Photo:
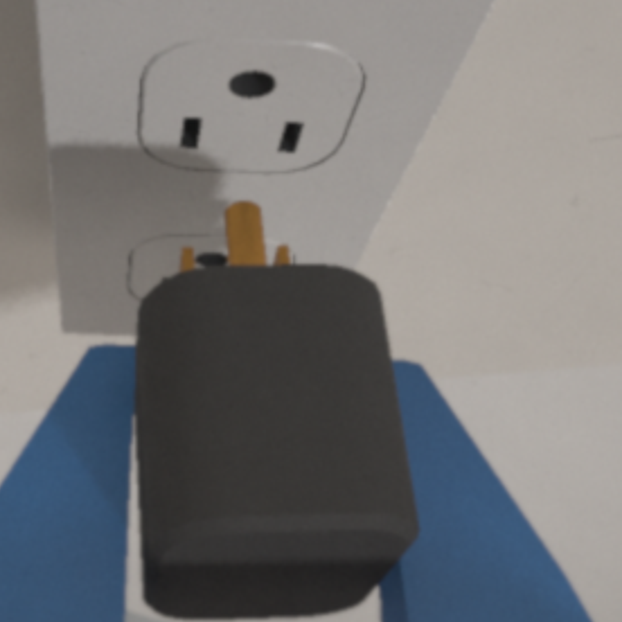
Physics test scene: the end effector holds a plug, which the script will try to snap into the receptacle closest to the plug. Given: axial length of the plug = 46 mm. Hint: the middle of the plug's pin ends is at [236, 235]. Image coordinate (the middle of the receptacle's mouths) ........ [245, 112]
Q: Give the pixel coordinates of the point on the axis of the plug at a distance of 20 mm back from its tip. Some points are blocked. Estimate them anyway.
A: [250, 371]

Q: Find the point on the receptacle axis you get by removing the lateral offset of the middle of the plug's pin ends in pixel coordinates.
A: [245, 186]

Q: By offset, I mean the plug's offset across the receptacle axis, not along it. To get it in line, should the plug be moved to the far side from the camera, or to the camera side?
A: To the camera side, 13 mm.

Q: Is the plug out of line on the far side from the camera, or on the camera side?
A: On the far side from the camera, 13 mm.

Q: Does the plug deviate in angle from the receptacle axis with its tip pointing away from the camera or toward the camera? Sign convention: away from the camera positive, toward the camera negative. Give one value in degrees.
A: 7

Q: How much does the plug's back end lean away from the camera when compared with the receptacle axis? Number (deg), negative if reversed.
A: -7

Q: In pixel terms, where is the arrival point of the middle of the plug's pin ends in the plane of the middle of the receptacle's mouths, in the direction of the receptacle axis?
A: [237, 167]

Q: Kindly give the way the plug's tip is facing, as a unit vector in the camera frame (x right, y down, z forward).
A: [-0.04, -0.90, 0.44]

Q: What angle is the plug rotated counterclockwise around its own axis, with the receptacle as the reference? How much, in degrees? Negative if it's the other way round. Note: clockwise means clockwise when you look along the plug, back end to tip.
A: 0

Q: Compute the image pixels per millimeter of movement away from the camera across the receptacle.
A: 4.6

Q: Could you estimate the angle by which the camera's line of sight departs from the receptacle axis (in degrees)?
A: 57°

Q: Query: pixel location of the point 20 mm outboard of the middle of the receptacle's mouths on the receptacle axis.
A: [245, 260]

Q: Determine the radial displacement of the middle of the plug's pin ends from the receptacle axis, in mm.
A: 13 mm
